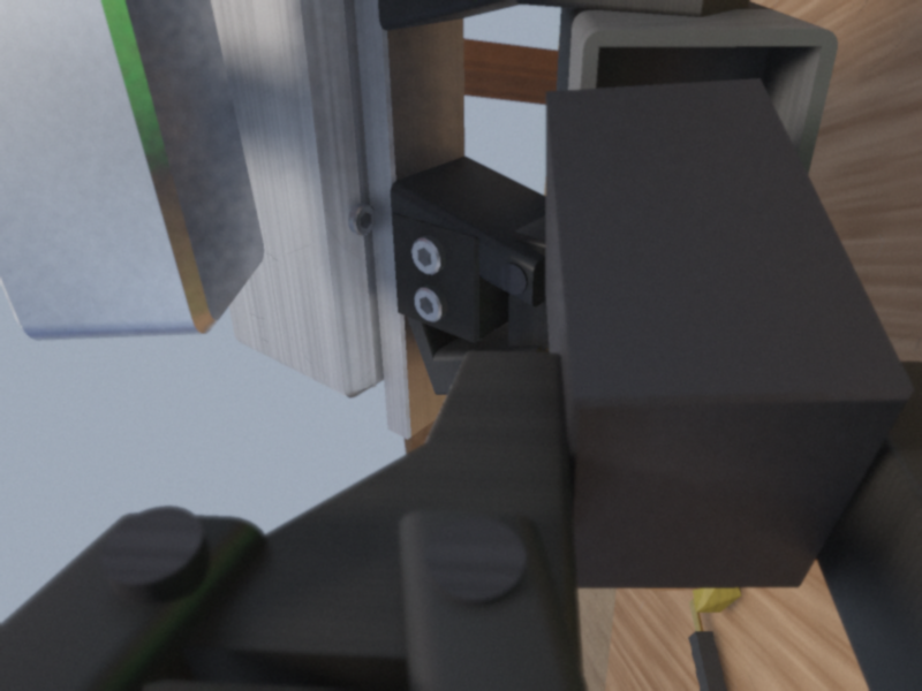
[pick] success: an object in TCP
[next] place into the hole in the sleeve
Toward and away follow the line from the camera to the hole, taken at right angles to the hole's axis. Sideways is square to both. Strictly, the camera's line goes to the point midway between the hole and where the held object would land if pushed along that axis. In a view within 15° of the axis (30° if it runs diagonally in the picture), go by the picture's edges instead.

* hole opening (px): (689, 182)
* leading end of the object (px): (638, 196)
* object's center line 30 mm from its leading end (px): (694, 457)
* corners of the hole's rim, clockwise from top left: (598, 46), (821, 46), (766, 297), (579, 294)
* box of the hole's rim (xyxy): [579, 46, 821, 297]
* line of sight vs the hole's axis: 22°
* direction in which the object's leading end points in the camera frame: [0.04, -0.74, 0.68]
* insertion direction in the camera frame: [0.07, -0.51, 0.86]
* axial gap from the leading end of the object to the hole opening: 5.3 mm
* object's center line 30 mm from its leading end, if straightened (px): (707, 358)
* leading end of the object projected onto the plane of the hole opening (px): (631, 179)
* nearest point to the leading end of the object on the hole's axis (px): (700, 199)

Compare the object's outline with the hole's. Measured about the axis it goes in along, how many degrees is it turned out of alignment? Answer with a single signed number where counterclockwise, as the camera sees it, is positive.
+3 degrees

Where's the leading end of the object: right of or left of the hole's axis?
left

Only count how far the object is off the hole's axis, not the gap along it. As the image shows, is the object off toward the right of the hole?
No

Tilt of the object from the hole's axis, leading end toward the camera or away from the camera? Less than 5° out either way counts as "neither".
toward

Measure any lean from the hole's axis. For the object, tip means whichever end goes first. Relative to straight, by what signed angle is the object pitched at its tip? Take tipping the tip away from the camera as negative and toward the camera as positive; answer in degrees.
+15°

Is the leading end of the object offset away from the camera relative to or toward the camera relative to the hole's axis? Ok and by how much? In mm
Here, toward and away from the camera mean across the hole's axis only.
toward, 3.3 mm

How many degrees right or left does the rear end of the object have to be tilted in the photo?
8° right.

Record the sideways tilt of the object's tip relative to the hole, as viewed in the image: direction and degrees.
Right, 8°

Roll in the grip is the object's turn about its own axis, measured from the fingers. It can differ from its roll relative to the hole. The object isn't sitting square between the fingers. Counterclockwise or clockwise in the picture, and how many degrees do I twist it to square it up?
Clockwise, 3°

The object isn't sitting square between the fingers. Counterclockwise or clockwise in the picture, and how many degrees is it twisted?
Counterclockwise, 3°
